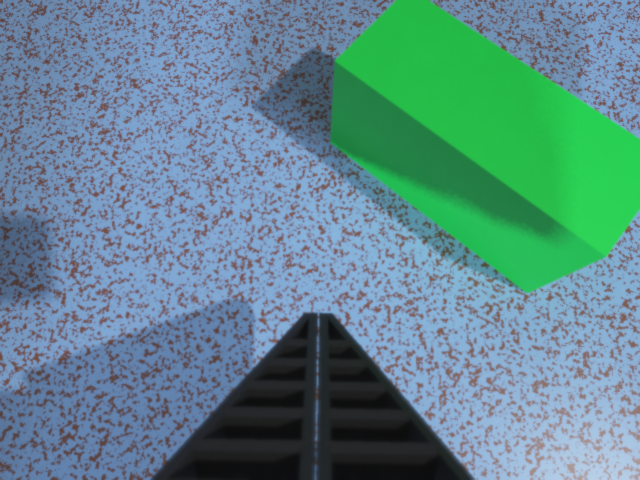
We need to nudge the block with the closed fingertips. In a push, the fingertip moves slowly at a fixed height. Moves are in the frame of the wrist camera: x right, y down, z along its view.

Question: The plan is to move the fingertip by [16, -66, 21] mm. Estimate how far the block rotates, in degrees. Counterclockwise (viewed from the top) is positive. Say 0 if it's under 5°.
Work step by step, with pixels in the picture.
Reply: The push goes from [318, 321] to [379, 62].
In the picture, it goes mostly up.
The center of mass is at [472, 150]. Projected to the push's height, it's at [489, 122].
The push's line passes left of the center of mass.
Pushing up, left of the center of mass, turns it clockwise.
Answer: -17

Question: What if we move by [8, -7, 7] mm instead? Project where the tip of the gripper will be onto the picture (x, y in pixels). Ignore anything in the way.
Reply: [353, 288]

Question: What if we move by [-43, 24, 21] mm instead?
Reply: [157, 399]

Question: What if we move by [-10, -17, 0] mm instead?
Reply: [275, 245]
